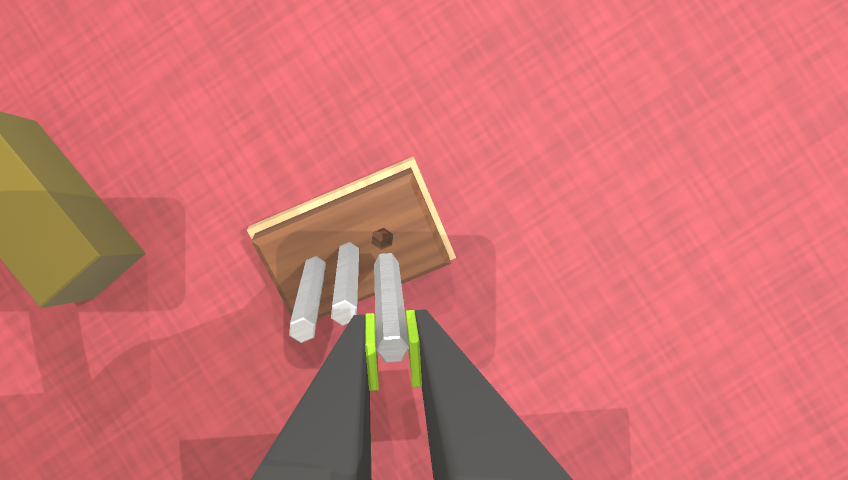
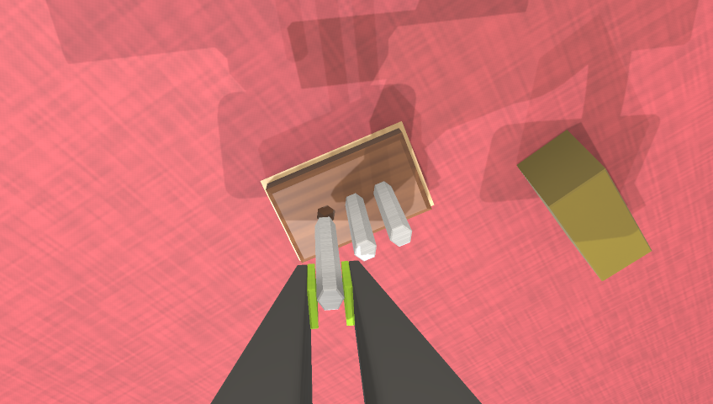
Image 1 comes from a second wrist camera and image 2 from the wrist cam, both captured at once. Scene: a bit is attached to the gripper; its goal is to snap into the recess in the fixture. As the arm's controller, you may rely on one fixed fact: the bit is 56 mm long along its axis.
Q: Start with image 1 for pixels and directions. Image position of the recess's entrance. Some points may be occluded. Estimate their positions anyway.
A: (382, 238)

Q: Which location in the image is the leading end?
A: (386, 262)

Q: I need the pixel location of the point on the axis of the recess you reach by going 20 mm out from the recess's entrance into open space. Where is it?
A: (383, 260)

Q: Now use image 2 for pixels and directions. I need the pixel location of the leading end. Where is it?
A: (325, 225)

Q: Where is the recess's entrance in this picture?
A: (326, 214)

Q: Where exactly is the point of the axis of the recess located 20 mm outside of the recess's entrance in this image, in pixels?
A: (327, 233)

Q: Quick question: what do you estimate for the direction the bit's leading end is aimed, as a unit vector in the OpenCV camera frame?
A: [-0.08, -0.32, 0.94]

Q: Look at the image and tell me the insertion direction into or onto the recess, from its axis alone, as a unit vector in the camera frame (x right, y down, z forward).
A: [-0.08, -0.32, 0.94]

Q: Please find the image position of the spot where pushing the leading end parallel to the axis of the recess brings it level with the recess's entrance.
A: (323, 209)

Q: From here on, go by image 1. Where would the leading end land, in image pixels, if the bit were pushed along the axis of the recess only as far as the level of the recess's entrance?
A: (384, 244)

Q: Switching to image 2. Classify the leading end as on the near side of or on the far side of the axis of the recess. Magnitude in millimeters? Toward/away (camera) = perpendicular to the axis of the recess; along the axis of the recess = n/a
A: 2.1 mm to the near side

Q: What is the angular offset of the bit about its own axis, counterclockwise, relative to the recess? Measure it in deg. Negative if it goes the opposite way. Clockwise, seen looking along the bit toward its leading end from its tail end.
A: -19

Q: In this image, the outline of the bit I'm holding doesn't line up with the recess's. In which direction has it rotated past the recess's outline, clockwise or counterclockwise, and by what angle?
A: Clockwise, 19°.

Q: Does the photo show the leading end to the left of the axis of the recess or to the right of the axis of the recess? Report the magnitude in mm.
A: 0.7 mm left
